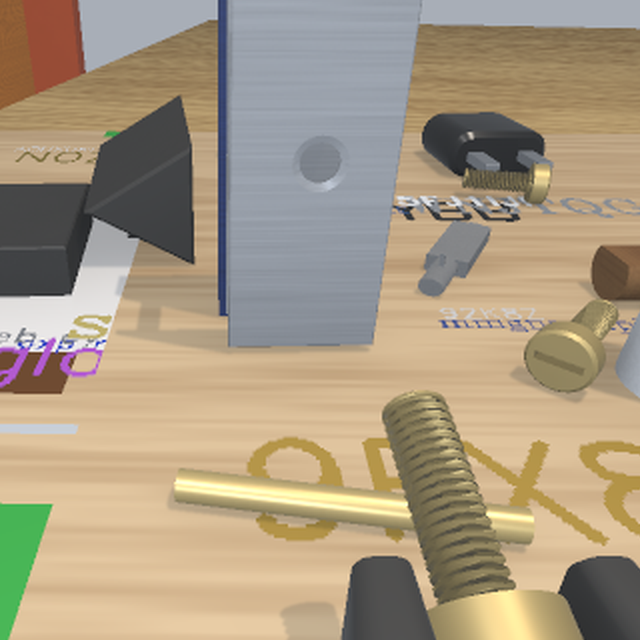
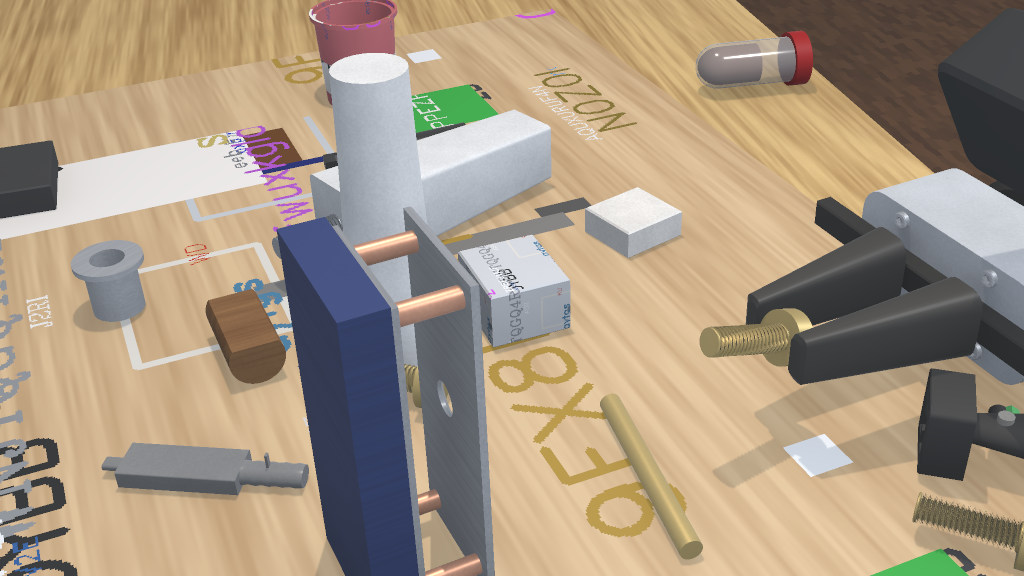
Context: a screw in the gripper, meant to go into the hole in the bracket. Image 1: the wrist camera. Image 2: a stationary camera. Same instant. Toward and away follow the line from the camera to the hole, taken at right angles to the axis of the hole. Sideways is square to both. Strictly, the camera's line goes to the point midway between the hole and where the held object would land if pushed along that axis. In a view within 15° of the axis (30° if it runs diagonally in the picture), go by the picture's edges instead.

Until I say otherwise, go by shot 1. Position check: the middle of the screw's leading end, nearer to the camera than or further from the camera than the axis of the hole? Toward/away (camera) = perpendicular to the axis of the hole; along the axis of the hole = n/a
Further

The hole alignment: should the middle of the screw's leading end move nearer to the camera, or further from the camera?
Nearer

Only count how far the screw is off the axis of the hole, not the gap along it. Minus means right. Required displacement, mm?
-4.3 mm

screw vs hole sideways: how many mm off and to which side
4.3 mm, left

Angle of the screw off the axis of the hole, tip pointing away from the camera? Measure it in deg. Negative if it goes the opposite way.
-16.4

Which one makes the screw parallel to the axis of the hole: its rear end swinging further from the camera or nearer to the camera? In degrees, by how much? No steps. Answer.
Nearer, 16.4°
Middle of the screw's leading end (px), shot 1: x=412, y=407
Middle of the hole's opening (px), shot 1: x=320, y=164
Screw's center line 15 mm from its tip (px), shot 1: x=452, y=525
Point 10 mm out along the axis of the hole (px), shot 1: x=329, y=179
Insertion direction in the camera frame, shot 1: [-0.03, -0.50, 0.86]
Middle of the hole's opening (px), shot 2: x=453, y=395
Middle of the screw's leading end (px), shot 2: x=709, y=342
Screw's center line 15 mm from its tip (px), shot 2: x=752, y=339
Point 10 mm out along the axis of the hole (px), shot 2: x=493, y=383
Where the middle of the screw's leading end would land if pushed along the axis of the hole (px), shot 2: x=454, y=426
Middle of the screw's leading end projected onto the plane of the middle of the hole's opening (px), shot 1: x=319, y=206
